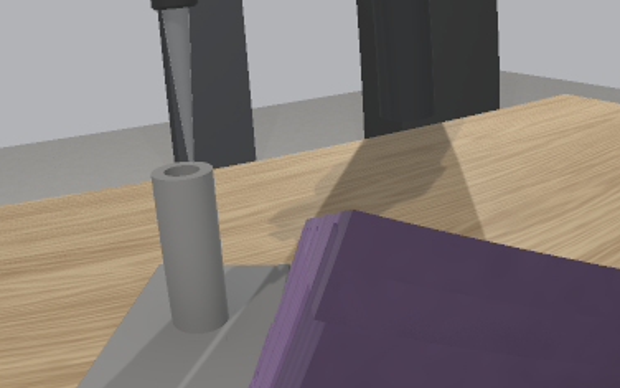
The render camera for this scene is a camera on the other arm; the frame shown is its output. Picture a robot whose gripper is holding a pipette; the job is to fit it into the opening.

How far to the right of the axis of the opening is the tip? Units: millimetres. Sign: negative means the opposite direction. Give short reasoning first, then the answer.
Tip at [191, 163], opening at [181, 170]
Gap along the axis ≈ 7.0 mm
Pushed straight in, it lands at [193, 182]
Its miss has a component of 10.6 px to the right
Scale that way ≈ 2.77 px/mm
Offset = 10.6 / 2.77 = 3.8 mm
So: 3.8

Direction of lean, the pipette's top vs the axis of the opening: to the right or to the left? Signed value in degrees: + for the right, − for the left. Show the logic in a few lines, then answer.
Tip at [191, 163]
50 mm back along its center line: [176, 17]
If it were straight, that would be at [176, 17]
The difference has a component of 0.0 px to the right
At about 3.02 px/mm, that's 0.0 / 3.02 = 0.0 mm
Its top leans asin(0.0 / 50) = 0° that way
So: 0

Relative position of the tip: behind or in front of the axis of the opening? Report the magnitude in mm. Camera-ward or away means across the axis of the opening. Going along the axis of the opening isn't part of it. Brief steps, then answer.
Tip at [191, 163], opening at [181, 170]
Gap along the axis ≈ 7.0 mm
Pushed straight in, it lands at [193, 182]
Its miss has a component of 12.9 px toward the viewer
Scale that way ≈ 0.83 px/mm
Offset = 12.9 / 0.83 = 15.5 mm
So: 15.5 mm in front
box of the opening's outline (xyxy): [163, 165, 199, 176]
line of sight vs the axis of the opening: 73°
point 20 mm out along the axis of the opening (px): [175, 118]
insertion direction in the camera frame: [0.09, 0.98, 0.16]
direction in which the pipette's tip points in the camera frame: [0.09, 0.98, 0.16]
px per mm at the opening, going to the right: 2.7
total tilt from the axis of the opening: 0°
